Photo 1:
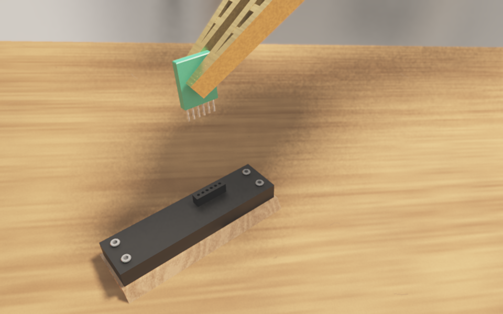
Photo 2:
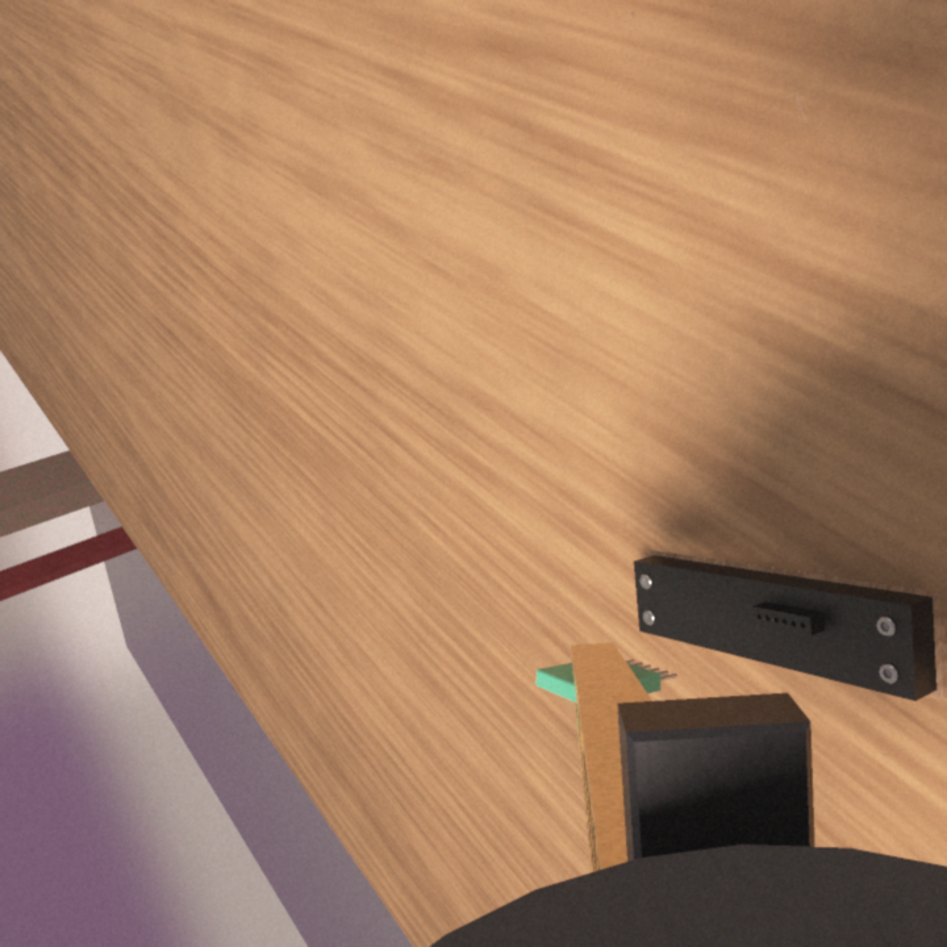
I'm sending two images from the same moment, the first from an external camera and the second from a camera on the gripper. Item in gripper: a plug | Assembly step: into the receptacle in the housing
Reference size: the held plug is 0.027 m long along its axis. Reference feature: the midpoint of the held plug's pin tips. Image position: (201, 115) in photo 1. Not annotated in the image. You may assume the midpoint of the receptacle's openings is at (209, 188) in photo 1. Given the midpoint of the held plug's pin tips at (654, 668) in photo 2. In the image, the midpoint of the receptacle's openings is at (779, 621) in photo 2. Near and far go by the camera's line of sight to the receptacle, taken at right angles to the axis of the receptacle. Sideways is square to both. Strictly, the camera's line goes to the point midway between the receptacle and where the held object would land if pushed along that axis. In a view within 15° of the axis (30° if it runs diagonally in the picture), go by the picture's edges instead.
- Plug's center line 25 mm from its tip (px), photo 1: (192, 60)
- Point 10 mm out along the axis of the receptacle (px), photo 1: (207, 173)
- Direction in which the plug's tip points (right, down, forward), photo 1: [0.08, 0.82, 0.56]
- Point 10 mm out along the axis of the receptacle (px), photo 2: (753, 630)
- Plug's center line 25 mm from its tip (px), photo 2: (566, 686)
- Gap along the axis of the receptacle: 0.044 m
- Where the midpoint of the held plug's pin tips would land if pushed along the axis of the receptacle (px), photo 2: (779, 621)
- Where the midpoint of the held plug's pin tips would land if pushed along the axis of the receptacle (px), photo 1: (209, 188)
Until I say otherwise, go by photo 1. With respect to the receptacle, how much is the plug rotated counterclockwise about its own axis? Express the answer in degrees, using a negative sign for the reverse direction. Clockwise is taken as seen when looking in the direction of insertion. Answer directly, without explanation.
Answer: -2
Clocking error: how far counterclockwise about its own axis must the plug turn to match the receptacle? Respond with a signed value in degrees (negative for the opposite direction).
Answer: 2
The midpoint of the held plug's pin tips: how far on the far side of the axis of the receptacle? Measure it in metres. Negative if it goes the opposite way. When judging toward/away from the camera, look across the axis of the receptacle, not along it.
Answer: 0.000
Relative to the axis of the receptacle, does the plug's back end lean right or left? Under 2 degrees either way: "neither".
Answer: Left
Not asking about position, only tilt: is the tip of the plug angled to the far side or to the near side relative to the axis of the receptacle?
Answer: Near side
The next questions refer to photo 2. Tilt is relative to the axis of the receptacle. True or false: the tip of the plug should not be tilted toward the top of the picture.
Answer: False
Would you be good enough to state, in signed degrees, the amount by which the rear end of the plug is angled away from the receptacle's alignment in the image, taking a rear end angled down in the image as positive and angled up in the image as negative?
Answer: -6°
